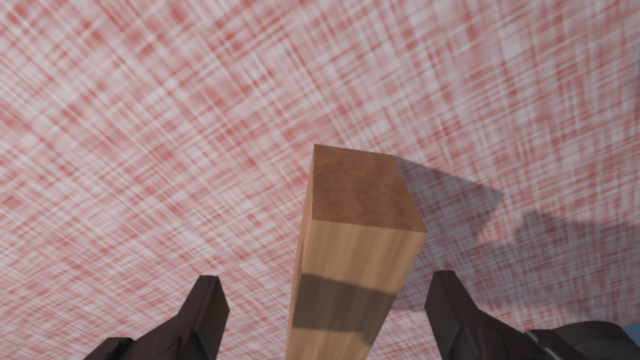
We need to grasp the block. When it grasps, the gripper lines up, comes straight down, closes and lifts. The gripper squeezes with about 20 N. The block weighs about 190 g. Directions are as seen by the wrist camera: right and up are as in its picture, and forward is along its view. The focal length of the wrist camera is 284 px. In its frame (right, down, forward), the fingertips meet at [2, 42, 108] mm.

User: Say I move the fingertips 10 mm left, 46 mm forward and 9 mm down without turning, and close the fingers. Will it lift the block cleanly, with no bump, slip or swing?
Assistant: No.
